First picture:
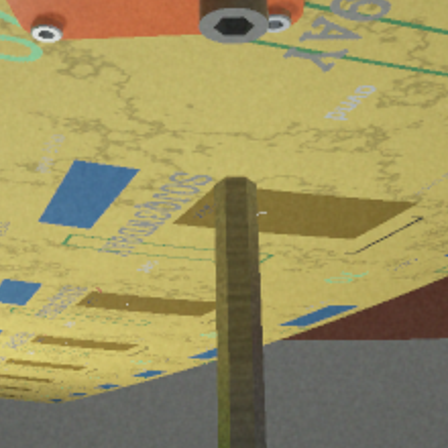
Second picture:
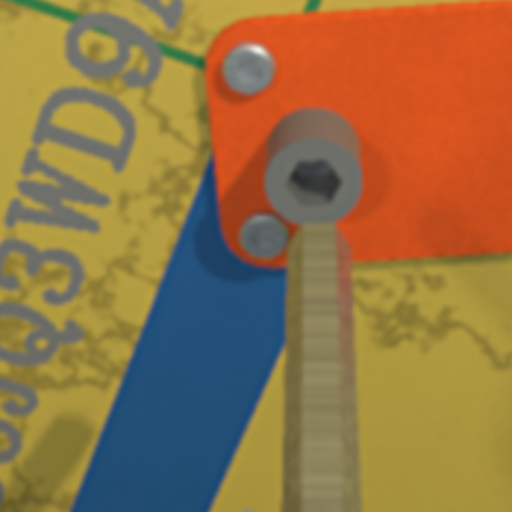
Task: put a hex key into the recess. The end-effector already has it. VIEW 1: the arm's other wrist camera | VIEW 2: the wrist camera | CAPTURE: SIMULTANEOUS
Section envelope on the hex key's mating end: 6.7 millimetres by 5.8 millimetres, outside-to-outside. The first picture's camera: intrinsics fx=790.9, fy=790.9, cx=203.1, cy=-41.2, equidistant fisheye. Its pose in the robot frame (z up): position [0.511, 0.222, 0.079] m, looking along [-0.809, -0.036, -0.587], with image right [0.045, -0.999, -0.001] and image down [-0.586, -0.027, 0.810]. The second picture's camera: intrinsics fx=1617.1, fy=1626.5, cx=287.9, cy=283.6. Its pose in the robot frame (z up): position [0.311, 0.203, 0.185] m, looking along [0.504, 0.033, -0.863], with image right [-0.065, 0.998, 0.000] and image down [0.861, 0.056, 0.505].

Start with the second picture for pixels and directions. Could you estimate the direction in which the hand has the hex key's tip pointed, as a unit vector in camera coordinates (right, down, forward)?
[0.01, -0.55, 0.84]

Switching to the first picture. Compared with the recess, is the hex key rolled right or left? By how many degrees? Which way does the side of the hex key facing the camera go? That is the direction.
4° right

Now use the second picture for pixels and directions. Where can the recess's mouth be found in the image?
(313, 183)

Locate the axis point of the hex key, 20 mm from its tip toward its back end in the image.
(320, 357)

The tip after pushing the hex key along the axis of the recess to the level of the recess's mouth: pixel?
(315, 140)

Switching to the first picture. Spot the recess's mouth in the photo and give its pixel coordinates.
(233, 26)

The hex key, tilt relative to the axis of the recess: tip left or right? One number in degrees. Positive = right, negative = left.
-1

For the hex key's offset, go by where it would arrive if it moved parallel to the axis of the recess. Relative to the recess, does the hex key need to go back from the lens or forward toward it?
Forward toward the lens, 6 mm.

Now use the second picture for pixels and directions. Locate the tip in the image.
(319, 244)

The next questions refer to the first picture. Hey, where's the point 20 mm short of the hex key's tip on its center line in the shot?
(238, 304)

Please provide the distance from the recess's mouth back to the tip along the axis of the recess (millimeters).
25

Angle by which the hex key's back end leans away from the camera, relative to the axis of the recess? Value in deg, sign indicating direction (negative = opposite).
-3

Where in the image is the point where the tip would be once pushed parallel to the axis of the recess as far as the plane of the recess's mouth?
(232, 43)

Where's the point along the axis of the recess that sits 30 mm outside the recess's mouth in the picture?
(237, 197)

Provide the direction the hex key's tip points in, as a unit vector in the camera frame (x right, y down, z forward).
[-0.01, -0.78, 0.63]

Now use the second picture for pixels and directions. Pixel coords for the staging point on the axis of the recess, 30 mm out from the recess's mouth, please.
(317, 313)

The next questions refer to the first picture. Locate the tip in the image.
(235, 182)
